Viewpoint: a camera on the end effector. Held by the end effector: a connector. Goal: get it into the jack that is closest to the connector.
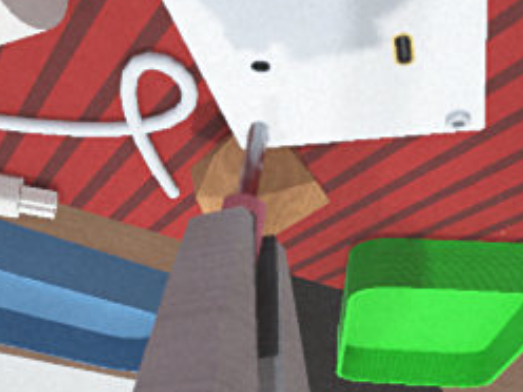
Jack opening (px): (260, 66)
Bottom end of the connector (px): (260, 124)
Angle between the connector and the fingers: 10 deg
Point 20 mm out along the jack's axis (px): (253, 147)
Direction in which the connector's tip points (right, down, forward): [0.17, -0.90, 0.40]
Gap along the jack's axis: 14.7 mm
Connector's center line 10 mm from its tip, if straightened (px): (256, 167)
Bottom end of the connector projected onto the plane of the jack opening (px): (265, 65)

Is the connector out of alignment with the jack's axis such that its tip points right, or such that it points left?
Right

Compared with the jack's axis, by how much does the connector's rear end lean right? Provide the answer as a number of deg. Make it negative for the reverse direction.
-5

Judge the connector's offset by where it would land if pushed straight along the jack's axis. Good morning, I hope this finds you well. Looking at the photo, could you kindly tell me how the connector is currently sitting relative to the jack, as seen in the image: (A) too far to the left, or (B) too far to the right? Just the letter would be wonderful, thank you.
B
